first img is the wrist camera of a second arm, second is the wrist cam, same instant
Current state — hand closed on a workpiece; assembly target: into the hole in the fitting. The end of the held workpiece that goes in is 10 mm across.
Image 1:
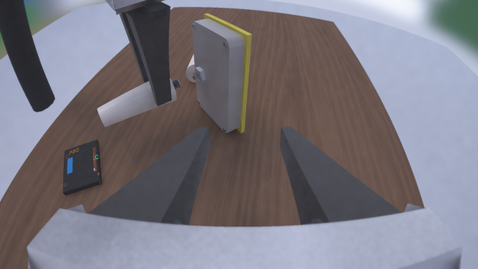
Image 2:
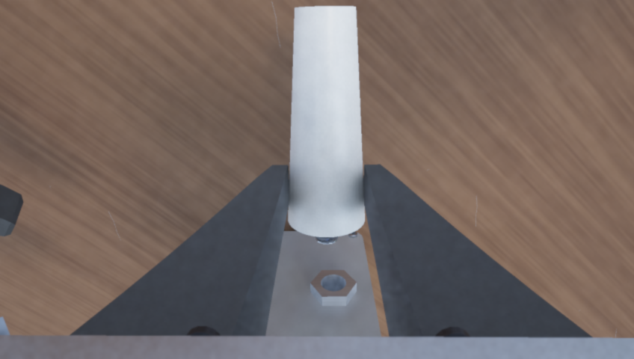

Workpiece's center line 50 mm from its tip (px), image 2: [325, 124]
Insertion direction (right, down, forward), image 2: [0.02, 0.91, 0.41]
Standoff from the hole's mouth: 25.3 mm
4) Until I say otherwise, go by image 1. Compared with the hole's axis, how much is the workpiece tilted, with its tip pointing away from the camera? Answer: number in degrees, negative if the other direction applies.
-2
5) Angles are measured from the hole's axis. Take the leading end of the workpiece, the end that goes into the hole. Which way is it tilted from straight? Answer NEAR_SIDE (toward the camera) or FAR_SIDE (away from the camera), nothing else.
NEAR_SIDE
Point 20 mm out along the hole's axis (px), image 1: [182, 82]
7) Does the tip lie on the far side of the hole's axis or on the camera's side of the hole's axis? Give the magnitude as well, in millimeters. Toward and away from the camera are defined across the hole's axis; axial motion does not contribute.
Camera's side, 3.7 mm
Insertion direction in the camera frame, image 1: [0.81, -0.39, 0.43]
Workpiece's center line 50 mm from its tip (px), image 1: [136, 101]
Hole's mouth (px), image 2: [333, 282]
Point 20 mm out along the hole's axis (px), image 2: [333, 246]
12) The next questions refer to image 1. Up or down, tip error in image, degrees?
Up 2°
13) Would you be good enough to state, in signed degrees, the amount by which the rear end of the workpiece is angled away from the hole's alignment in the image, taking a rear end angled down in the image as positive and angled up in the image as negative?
+2°
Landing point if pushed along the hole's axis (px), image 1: [199, 76]
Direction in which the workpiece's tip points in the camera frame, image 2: [0.01, 0.93, 0.37]
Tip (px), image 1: [178, 83]
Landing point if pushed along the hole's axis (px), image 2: [326, 285]
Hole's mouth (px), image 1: [198, 76]
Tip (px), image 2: [326, 238]
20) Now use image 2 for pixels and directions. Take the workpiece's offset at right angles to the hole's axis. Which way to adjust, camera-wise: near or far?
Far.
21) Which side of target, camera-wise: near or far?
Near.
